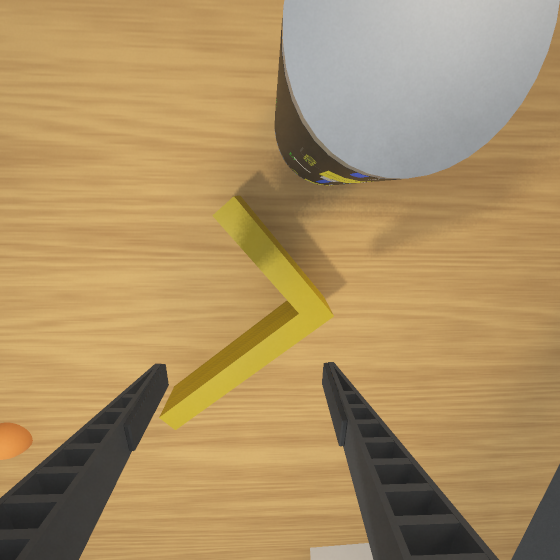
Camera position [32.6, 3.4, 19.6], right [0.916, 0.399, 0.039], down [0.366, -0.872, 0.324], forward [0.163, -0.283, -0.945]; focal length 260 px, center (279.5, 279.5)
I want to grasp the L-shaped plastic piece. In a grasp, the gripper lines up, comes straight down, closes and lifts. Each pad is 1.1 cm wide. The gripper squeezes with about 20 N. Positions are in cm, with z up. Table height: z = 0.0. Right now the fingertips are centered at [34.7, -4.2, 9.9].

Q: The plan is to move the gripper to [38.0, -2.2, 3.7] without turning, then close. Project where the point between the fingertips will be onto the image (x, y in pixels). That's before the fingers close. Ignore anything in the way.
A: [310, 304]

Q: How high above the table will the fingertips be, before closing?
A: 3.7 cm

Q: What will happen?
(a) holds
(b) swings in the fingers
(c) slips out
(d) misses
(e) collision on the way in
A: d
